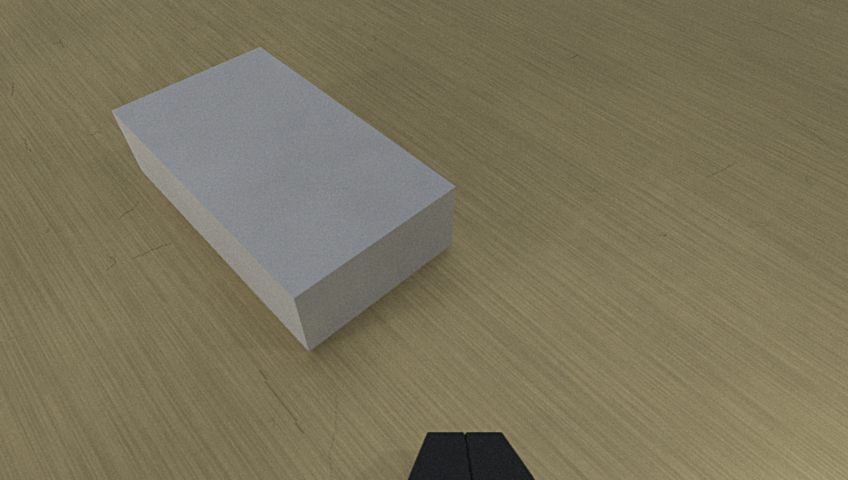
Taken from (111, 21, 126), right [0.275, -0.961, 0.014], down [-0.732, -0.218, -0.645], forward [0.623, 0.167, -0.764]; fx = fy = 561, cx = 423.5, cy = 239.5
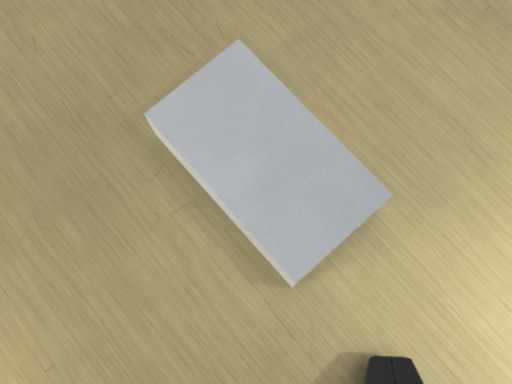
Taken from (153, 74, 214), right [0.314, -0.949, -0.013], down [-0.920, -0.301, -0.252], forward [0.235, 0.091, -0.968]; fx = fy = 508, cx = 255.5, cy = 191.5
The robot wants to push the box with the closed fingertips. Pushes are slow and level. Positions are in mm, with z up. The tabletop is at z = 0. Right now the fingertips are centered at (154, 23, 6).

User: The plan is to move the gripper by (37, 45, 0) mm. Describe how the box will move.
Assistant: It slides along with almost no turn.

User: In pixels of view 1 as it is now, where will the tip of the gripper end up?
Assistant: (332, 271)
